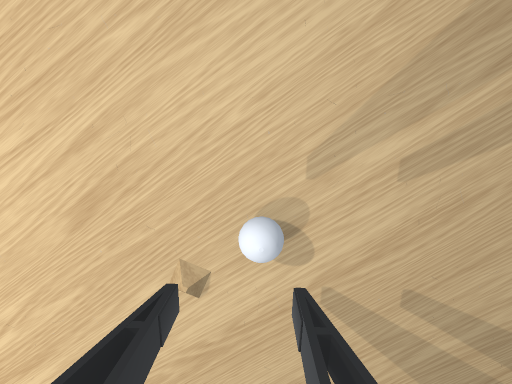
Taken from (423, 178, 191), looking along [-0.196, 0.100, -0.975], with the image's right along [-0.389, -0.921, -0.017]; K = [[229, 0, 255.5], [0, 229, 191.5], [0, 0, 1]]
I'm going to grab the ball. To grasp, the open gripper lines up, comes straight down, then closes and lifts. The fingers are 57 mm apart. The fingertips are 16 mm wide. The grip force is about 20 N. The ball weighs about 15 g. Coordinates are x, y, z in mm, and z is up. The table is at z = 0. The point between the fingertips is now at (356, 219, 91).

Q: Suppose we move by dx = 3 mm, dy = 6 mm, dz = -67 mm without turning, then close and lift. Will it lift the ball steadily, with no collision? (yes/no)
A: no

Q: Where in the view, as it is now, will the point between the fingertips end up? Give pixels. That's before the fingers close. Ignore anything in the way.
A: (235, 241)
